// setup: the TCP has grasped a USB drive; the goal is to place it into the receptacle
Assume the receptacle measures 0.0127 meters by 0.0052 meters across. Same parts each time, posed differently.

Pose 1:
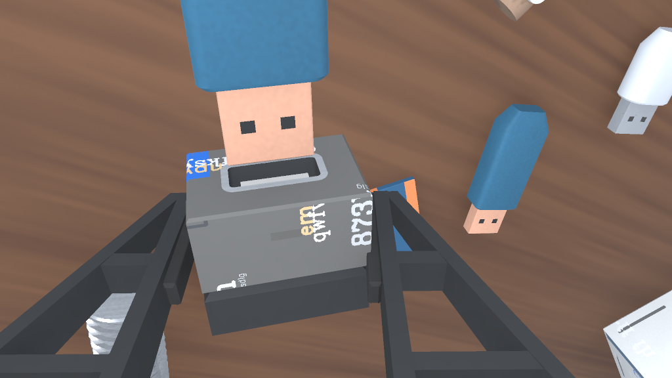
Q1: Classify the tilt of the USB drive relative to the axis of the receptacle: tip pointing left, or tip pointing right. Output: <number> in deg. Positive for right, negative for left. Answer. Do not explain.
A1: 0
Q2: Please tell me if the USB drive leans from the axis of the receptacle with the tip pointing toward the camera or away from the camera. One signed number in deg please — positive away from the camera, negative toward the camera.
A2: 0
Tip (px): [270, 153]
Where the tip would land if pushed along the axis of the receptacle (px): [271, 166]
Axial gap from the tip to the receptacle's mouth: 2.2 mm

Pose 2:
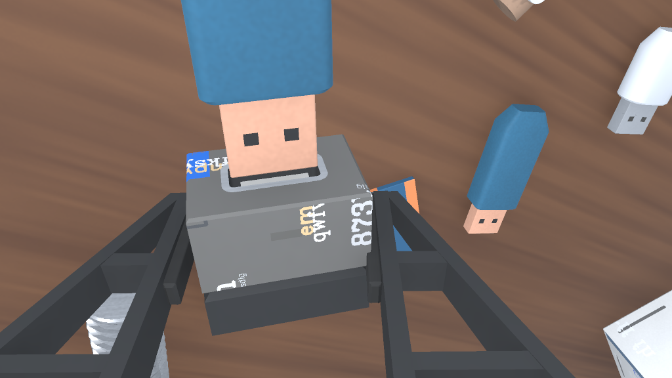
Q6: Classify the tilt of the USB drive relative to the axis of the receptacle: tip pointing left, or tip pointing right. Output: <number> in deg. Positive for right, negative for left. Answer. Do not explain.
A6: 0
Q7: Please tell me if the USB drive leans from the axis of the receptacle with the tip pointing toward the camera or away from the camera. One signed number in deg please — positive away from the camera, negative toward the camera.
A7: 0
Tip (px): [273, 164]
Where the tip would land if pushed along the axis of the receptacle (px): [273, 171]
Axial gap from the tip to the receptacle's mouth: 1.2 mm

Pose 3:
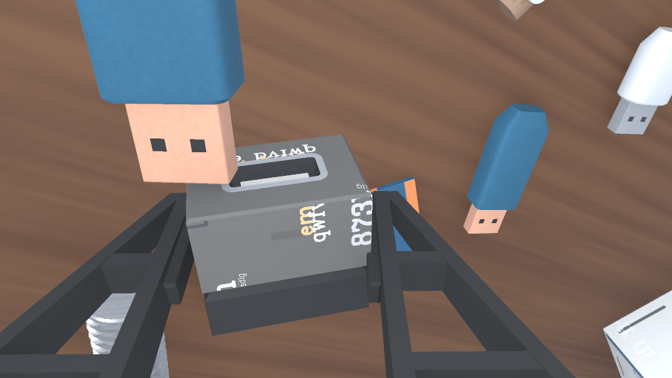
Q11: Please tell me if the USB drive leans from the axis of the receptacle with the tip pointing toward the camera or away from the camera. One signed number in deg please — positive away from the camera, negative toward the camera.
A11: -6
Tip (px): [191, 176]
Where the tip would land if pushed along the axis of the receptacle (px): [192, 181]
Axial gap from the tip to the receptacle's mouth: 0.9 mm

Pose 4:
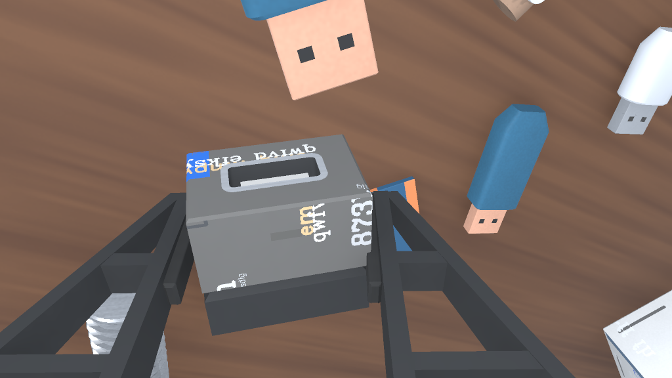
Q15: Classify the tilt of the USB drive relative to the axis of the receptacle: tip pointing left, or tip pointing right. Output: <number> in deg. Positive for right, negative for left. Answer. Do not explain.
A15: 12
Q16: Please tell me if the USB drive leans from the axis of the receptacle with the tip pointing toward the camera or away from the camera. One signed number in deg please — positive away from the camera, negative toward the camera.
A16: 1
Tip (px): [332, 81]
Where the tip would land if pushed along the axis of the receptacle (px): [334, 153]
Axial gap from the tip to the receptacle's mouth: 11.5 mm

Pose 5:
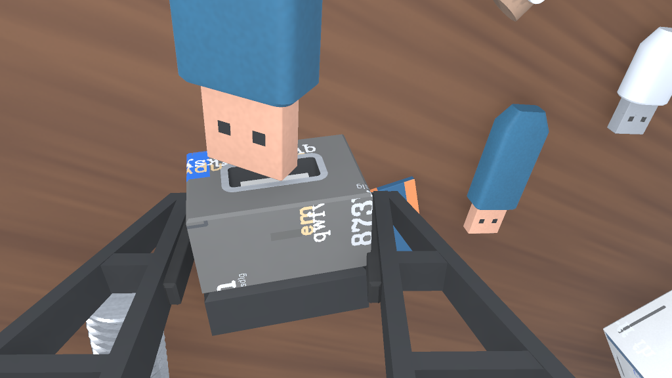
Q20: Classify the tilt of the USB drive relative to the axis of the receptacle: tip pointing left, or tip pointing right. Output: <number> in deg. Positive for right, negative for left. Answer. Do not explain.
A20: -4
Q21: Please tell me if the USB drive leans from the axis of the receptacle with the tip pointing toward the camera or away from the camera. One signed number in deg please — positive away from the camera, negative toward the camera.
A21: 1
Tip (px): [252, 162]
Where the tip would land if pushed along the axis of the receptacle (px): [253, 173]
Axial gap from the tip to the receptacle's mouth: 1.9 mm

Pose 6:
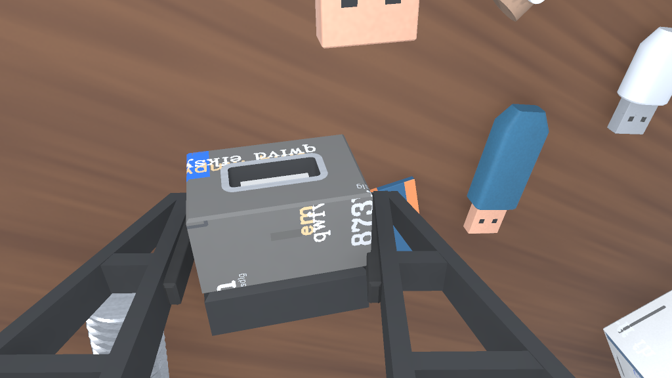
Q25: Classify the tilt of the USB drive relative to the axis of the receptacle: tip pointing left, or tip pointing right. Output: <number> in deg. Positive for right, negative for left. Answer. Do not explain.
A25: 0
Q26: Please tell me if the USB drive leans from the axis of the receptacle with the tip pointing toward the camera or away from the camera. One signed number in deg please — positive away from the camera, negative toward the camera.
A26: 0
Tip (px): [365, 38]
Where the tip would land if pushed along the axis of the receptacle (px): [363, 158]
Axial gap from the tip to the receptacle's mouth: 17.8 mm

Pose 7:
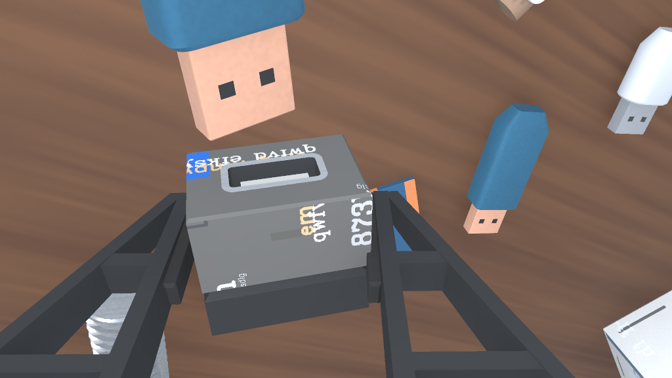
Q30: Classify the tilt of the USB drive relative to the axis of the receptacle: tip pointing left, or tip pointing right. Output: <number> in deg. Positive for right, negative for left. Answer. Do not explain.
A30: 3
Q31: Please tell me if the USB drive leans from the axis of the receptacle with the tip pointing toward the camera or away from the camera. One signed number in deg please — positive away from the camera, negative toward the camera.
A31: 0
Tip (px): [246, 119]
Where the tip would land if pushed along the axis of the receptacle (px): [254, 182]
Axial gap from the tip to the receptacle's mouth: 9.8 mm
